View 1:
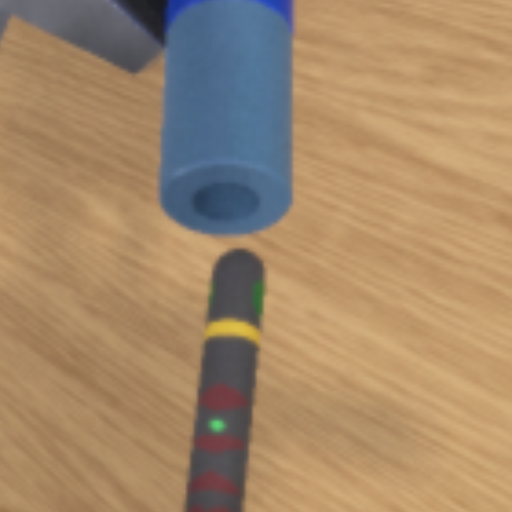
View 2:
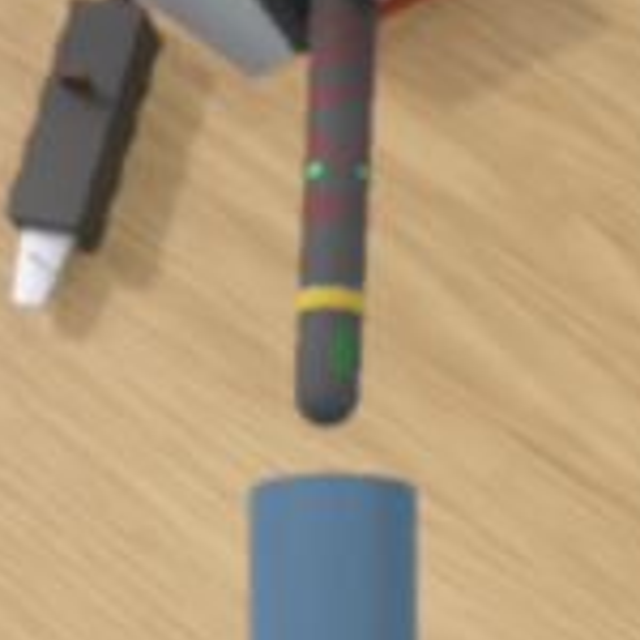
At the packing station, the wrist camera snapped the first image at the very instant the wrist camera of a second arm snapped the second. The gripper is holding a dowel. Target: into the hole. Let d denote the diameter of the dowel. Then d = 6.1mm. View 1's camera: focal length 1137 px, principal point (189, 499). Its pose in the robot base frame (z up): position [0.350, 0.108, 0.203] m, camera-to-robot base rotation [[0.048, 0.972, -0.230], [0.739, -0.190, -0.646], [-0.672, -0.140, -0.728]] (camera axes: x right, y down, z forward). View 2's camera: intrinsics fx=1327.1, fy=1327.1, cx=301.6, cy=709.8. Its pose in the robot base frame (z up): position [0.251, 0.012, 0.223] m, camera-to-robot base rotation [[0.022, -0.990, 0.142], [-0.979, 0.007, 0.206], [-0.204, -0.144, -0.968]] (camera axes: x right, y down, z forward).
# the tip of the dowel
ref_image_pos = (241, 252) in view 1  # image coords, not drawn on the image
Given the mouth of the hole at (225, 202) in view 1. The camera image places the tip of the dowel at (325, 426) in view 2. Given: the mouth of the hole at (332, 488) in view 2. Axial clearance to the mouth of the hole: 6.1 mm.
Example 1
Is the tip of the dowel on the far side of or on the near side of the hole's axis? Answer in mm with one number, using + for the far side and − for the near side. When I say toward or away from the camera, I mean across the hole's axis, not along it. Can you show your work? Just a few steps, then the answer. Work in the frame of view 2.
View 2: tip at (325, 426), hole at (332, 488)
View 1: tip at (241, 252), hole at (225, 202)
Let g be the gap along the axis, d the offset away from view 2's camera, and s the offset to the right in view 2
s ≈ -0.6 mm
In view 2 it looks 5.6 mm out along the axis: 0.98 g - 0.19 d = 5.6
In view 1 it looks 1.9 mm across the axis (right is positive): 0.79 d - 0.61 s = 1.9
Solving: g = 6.1 mm, d = 1.9 mm
=> 1.9
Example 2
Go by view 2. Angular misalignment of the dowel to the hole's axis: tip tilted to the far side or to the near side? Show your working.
Tip at (325, 426)
30 mm back along its center line: (340, 93)
If it were straight, that would be at (324, 102)
The difference has a component of 9.6 px to the near side
At about 5.37 px/mm, that's 9.6 / 5.37 = 1.8 mm
Its tail end leans asin(1.8 / 30) = 3° that way, so its tip points to the far side
=> Far side
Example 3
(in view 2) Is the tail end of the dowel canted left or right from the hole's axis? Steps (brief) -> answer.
Tip at (325, 426)
30 mm back along its center line: (340, 93)
If it were straight, that would be at (324, 102)
The difference has a component of 16.2 px right
At about 10.97 px/mm, that's 16.2 / 10.97 = 1.5 mm
Its tail end leans asin(1.5 / 30) = 3° that way, so its tip points left
=> Right
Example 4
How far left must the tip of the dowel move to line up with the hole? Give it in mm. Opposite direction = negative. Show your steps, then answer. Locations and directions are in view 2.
Tip at (325, 426), hole at (332, 488)
Gap along the axis ≈ 6.1 mm
Pushed straight in, it lands at (325, 493)
Its miss has a component of 6.7 px left
Scale that way ≈ 11.07 px/mm
Offset = 6.7 / 11.07 = 0.6 mm
=> -0.6
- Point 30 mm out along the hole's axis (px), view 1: (219, 448)
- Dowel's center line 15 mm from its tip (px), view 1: (228, 373)
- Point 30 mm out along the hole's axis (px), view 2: (331, 157)
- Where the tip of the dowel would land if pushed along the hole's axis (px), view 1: (242, 206)
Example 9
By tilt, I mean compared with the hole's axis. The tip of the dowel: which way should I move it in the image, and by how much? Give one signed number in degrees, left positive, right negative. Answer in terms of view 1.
4°
